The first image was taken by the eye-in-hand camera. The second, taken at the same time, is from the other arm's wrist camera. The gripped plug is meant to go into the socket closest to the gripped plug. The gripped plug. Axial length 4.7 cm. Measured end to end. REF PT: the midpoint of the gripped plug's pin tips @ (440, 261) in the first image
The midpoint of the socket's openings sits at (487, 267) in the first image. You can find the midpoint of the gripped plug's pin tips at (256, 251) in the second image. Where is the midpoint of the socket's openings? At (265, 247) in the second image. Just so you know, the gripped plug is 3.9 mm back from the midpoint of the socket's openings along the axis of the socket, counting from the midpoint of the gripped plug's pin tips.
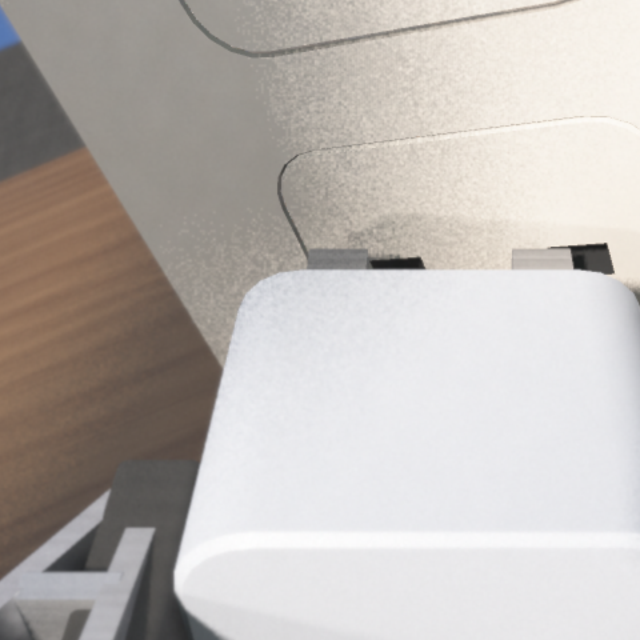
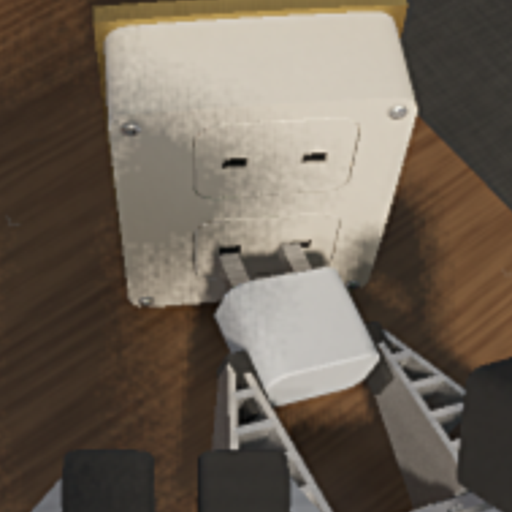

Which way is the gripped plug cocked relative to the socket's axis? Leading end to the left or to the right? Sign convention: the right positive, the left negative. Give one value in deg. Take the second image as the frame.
-16.0
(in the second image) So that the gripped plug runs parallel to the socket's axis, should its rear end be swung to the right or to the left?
Left
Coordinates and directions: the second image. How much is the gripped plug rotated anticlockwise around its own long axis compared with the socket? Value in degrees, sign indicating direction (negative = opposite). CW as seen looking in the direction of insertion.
-17.4
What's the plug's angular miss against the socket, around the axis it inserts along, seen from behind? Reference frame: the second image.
17.4 degrees clockwise
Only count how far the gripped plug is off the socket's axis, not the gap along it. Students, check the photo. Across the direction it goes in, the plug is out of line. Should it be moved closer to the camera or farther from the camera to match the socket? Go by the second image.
Farther
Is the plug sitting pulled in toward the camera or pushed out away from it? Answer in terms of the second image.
Pulled in toward the camera, 5 mm.
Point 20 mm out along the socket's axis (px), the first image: (441, 395)
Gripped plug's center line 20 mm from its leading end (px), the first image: (440, 385)
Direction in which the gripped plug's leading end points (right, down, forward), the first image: [0.00, -0.64, 0.77]
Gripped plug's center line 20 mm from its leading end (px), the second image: (282, 306)
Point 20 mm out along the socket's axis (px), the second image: (273, 304)
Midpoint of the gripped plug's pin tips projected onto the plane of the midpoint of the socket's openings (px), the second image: (255, 240)
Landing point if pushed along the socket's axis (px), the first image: (449, 239)
